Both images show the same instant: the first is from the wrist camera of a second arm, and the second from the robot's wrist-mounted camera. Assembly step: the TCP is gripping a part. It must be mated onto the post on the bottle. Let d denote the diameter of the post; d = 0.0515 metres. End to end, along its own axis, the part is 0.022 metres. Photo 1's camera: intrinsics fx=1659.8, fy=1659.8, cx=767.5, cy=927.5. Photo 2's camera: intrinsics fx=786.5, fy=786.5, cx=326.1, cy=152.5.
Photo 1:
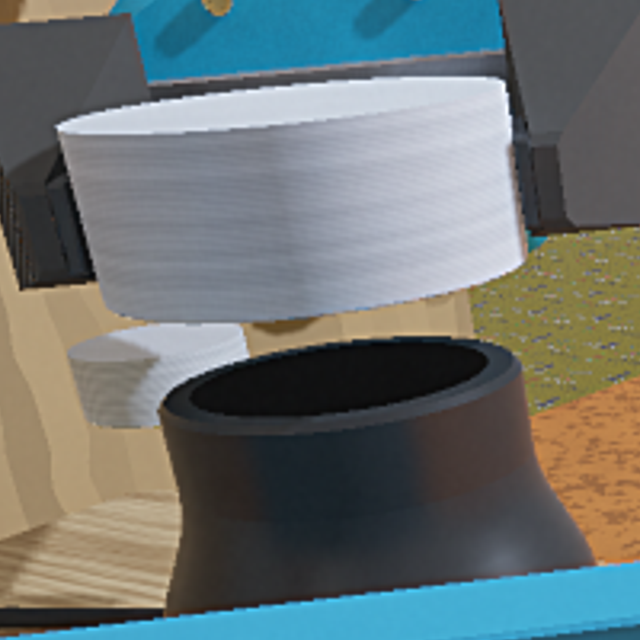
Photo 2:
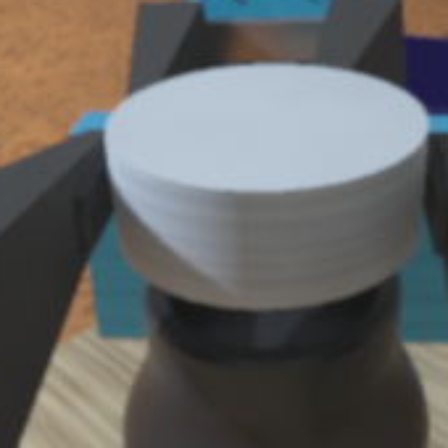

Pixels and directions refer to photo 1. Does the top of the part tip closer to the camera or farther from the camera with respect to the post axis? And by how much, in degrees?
0 degrees
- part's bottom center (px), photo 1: x=320, y=276
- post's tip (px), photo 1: x=341, y=377
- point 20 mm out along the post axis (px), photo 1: x=310, y=227
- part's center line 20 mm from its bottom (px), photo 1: x=288, y=116
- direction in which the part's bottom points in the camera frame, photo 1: [0.07, 0.85, 0.53]
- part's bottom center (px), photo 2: x=271, y=219
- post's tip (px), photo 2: x=273, y=279
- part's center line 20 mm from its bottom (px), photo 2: x=268, y=124
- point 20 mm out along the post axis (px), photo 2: x=270, y=191
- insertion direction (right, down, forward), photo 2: [0.00, 0.90, 0.43]
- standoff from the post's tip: 13.7 mm
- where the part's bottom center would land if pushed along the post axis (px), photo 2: x=273, y=278
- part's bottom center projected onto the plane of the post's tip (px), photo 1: x=341, y=377
